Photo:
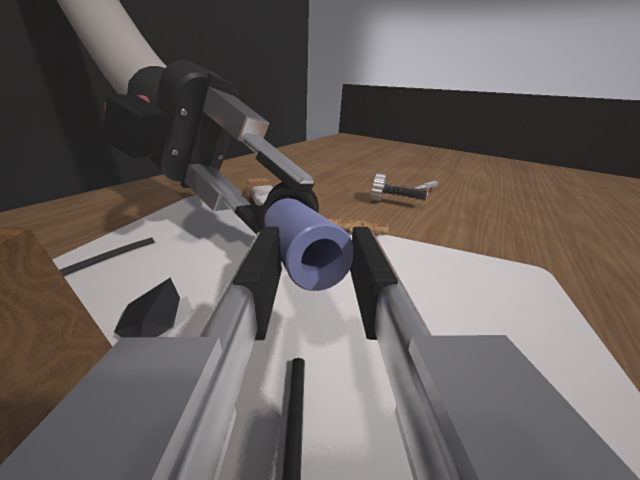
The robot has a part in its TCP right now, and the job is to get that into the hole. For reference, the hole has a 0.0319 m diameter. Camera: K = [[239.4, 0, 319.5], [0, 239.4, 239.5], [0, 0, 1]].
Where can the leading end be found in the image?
(288, 221)

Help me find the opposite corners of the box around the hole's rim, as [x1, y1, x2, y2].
[266, 196, 310, 238]

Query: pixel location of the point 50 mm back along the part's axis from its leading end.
(311, 247)

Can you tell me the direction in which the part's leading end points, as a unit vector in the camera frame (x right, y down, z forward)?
[-0.33, -0.30, 0.89]

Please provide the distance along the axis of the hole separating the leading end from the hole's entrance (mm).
16.0 mm

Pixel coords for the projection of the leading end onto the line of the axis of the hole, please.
(286, 226)

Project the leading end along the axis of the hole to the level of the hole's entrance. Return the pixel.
(290, 214)

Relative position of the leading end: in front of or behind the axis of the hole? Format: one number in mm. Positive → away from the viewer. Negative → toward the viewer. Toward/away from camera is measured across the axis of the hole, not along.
-3.5

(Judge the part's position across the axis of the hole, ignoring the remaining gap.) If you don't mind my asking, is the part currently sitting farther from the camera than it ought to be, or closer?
closer

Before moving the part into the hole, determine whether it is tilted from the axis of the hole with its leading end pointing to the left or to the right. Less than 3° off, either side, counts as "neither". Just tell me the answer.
left

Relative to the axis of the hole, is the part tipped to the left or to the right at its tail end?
right

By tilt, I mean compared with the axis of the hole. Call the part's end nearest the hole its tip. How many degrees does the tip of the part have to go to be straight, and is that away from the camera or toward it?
11°, toward the camera

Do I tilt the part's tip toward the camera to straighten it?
Yes.
